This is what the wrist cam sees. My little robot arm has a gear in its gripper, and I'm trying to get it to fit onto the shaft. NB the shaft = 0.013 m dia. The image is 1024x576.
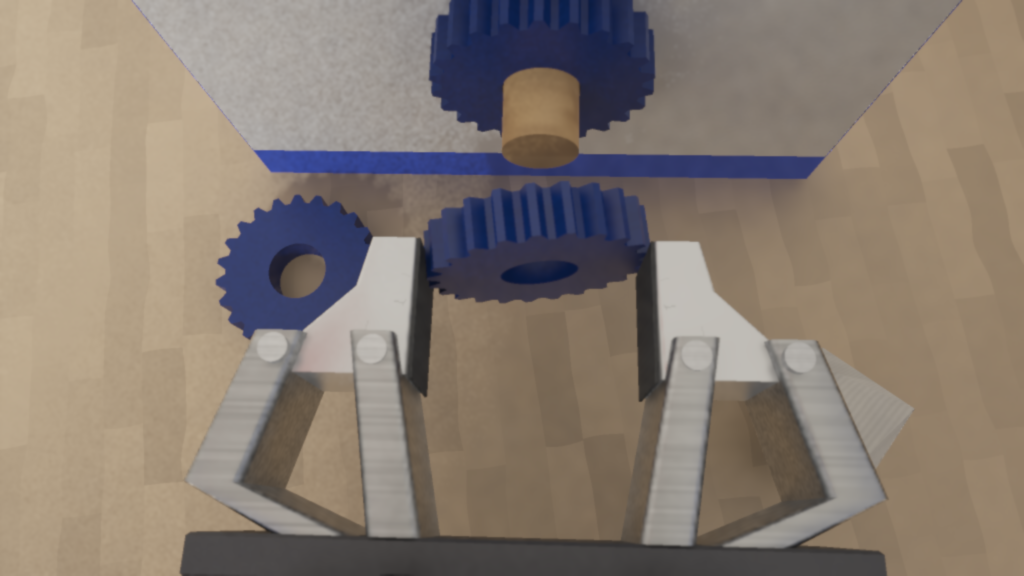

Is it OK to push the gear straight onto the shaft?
Not yet. Swing the gear's back end 7.2° left, pivoting on its leading end. Move the gear 1 mm right and 9 mm to the near side. Then push it straight on.

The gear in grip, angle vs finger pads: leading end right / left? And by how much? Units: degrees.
Left, 7.2°

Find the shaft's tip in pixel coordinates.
[540, 152]

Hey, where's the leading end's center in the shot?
[534, 227]

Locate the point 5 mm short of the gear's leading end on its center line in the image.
[537, 254]

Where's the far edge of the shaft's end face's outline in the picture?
[539, 168]

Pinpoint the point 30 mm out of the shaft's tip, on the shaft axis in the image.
[537, 327]

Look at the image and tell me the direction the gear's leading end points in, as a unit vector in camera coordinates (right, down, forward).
[-0.10, -0.96, 0.27]

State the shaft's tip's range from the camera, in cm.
12.6 cm

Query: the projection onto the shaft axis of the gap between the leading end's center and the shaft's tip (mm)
10 mm

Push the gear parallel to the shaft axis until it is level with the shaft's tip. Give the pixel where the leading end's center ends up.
[535, 173]
